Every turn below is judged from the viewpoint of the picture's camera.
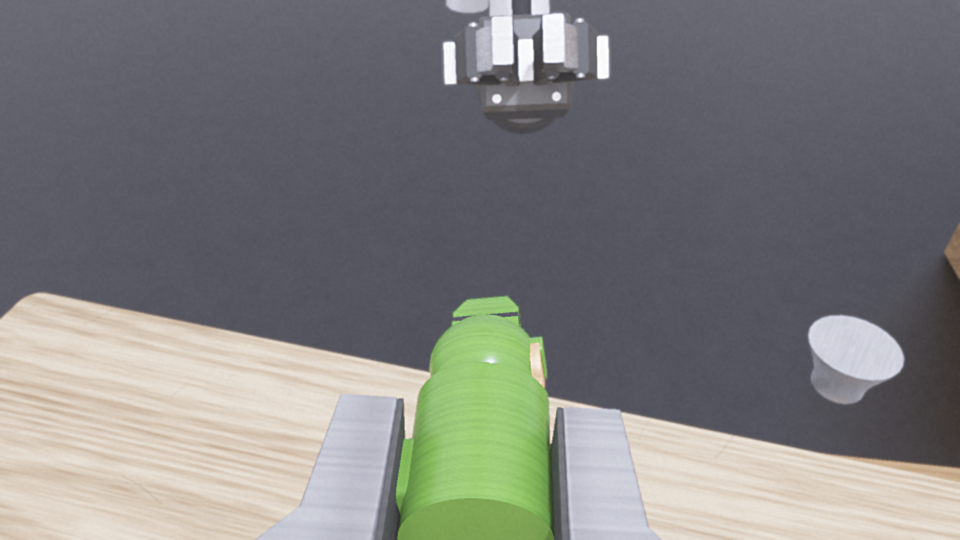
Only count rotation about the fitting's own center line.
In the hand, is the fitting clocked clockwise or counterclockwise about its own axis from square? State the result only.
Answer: Counterclockwise
